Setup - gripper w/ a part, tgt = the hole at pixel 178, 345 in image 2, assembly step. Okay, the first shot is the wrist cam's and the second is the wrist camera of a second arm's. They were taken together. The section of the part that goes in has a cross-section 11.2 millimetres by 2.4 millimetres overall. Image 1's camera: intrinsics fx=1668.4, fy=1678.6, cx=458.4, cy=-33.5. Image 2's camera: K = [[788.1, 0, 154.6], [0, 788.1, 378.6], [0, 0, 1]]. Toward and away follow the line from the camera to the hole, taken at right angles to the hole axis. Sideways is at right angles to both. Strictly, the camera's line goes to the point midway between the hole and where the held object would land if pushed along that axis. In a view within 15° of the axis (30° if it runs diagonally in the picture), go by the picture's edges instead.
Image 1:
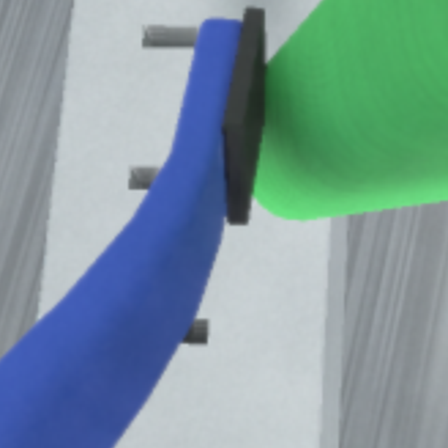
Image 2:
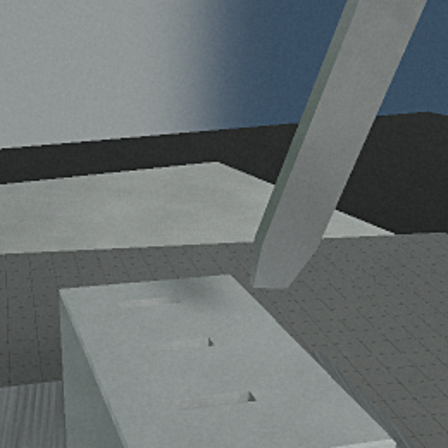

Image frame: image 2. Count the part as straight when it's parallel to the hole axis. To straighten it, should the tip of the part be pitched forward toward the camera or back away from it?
The tip should be pitched forward toward the camera.

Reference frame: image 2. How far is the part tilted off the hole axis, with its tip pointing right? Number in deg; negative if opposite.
-16

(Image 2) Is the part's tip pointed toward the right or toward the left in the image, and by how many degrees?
Toward the left, 16°

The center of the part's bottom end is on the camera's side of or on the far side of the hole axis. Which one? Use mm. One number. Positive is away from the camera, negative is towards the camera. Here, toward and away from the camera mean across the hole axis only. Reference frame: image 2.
-0.7

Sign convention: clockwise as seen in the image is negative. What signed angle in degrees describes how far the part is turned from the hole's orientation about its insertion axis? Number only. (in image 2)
12

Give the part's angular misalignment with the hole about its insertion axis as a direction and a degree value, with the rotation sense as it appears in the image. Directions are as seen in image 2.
anticlockwise 12 deg

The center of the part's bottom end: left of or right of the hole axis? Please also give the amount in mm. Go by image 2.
14.7 mm right

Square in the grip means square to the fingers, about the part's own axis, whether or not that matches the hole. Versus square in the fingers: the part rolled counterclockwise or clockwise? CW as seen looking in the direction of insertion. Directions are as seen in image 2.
counterclockwise
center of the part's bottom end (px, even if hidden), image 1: (265, 198)
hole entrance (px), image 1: (174, 178)
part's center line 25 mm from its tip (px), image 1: (299, 176)
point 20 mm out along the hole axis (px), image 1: (152, 132)
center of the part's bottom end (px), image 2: (268, 286)
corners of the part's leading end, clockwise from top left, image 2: (249, 283), (282, 285), (286, 288), (253, 287)
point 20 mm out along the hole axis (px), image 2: (181, 233)
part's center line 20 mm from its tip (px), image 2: (315, 172)
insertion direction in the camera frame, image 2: [-0.01, 0.88, 0.47]
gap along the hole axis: 11.8 mm
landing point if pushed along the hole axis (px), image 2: (263, 350)
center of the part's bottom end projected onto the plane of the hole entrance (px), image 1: (273, 222)

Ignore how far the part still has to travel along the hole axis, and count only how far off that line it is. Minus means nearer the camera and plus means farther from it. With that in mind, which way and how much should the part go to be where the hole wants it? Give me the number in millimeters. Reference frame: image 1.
+10.8 mm

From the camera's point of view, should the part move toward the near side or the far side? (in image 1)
Toward the far side.

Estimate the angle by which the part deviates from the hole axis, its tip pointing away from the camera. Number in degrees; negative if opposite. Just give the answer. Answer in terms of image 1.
15

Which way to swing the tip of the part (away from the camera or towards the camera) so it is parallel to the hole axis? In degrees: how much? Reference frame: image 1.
15 degrees towards
